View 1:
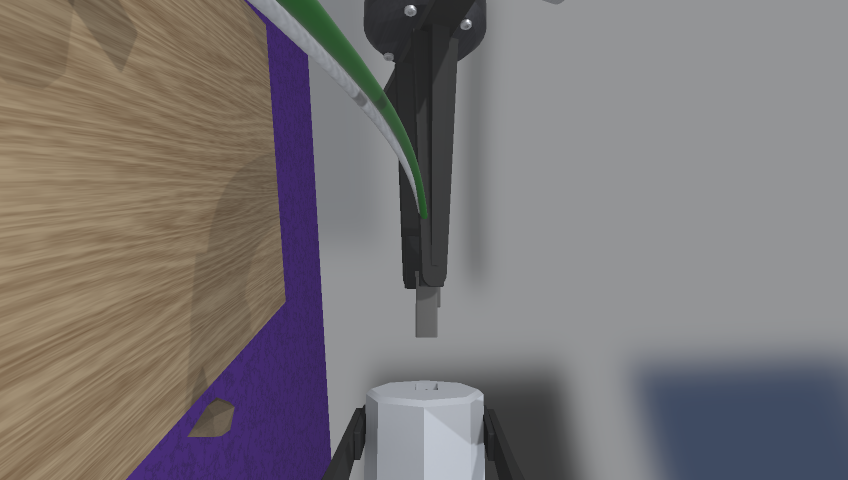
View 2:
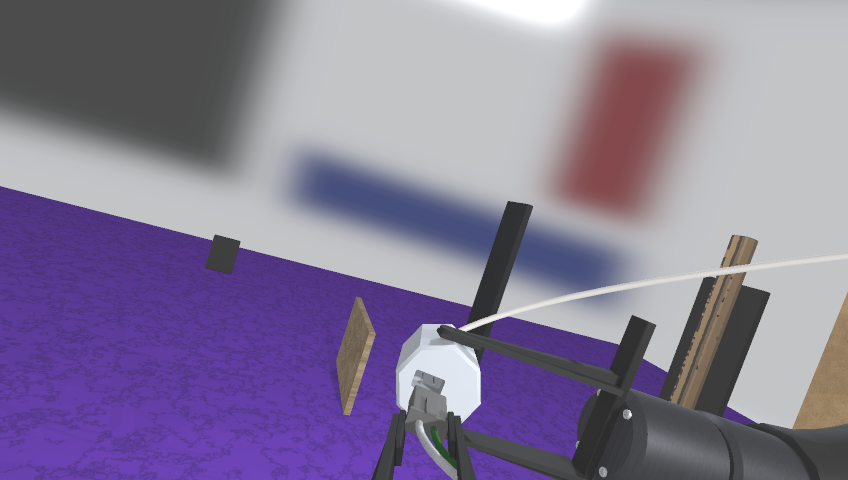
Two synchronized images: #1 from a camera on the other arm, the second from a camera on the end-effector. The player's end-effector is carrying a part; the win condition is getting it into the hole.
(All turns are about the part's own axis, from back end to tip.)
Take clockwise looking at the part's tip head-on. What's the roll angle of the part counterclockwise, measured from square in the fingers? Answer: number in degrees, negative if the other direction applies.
20.3
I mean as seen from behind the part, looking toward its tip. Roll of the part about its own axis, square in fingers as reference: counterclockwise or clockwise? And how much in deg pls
Clockwise, 20.3 degrees
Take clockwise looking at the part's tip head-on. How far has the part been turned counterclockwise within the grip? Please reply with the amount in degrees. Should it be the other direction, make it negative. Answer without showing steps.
20.3
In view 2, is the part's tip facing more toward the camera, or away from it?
Away
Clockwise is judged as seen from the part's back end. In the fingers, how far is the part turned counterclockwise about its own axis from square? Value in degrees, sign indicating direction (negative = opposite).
-20.3
